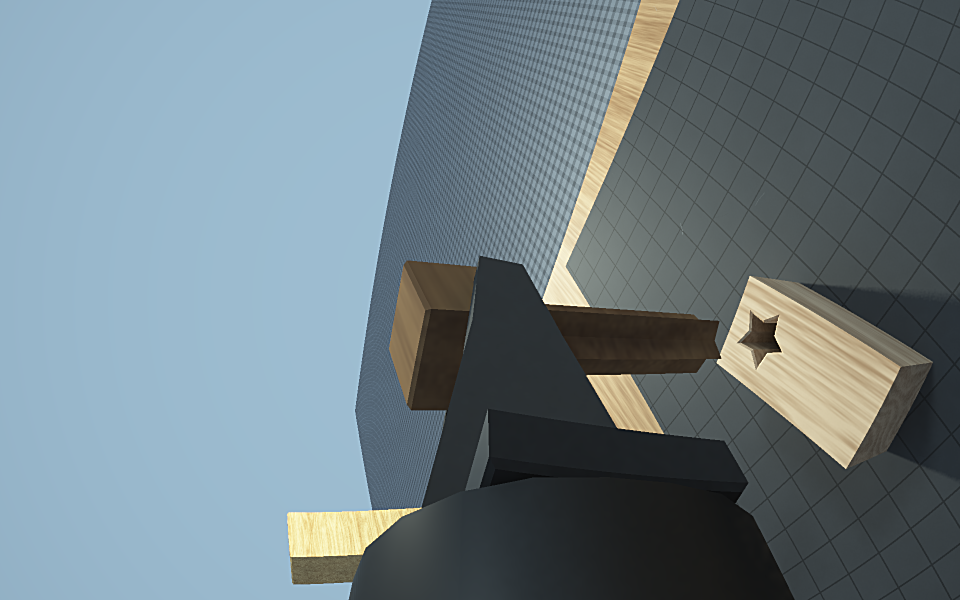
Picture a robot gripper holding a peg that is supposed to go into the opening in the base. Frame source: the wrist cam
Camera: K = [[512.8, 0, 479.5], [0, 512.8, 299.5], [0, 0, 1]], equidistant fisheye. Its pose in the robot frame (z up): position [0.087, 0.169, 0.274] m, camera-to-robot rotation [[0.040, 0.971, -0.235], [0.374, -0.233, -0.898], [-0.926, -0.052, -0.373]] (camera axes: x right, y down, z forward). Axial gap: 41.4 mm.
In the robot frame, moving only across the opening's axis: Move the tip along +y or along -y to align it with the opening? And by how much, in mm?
-y, 3 mm

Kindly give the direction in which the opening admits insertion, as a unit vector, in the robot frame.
[0.00, 0.00, -1.00]

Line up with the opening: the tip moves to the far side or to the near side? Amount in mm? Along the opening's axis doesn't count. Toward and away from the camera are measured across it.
far side, 4 mm

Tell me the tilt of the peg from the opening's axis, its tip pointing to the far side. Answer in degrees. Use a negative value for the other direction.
0

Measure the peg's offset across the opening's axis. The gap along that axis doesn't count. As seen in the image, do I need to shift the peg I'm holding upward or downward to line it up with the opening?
upward

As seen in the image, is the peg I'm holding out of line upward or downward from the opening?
downward

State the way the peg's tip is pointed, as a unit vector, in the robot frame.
[0.01, -0.01, -1.00]

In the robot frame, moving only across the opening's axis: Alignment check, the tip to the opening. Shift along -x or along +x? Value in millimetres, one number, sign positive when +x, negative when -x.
-2

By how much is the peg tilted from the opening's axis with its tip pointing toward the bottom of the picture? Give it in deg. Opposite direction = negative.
1

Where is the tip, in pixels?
(702, 342)

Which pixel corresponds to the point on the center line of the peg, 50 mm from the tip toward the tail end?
(590, 339)

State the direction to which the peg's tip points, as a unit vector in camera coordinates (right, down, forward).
[0.92, 0.06, 0.38]

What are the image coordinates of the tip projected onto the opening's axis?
(694, 338)

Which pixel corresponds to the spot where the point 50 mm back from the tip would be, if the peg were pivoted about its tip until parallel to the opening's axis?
(589, 341)

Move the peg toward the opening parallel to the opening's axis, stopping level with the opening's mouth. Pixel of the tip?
(767, 342)

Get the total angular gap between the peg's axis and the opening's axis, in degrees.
1°
